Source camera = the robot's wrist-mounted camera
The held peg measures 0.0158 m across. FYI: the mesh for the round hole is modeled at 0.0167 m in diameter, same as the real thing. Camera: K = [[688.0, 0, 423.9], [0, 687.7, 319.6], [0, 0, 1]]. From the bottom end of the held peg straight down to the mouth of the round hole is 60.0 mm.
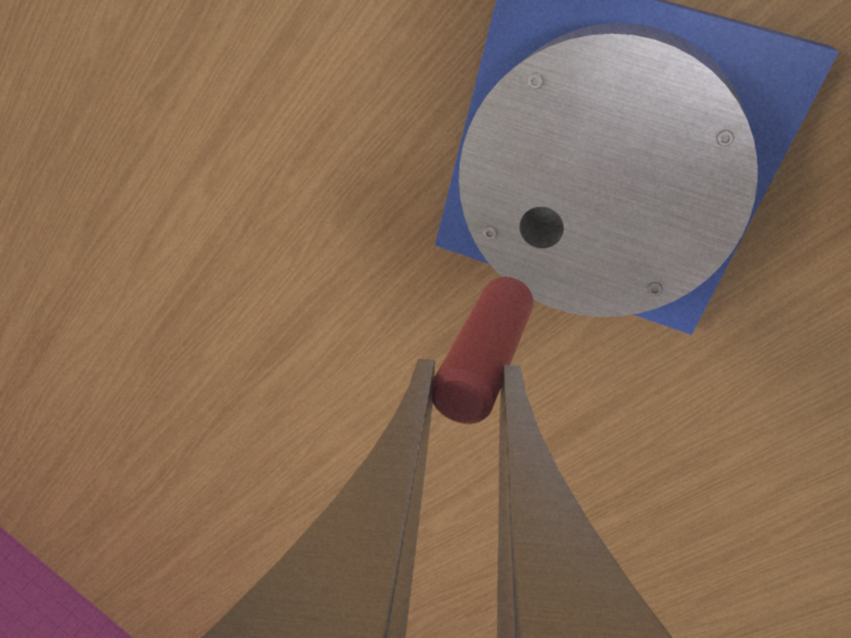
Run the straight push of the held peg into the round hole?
Yes. It's lined up and straight, so slide it straight in.
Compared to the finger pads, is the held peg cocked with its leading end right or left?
right
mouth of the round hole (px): [541, 227]
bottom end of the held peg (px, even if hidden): [508, 297]
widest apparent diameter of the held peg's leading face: 39 px
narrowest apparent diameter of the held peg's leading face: 34 px
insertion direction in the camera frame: [0.31, -0.46, 0.83]
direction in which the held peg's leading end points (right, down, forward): [0.31, -0.46, 0.83]
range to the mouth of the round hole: 26.5 cm
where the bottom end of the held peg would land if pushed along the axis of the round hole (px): [542, 228]
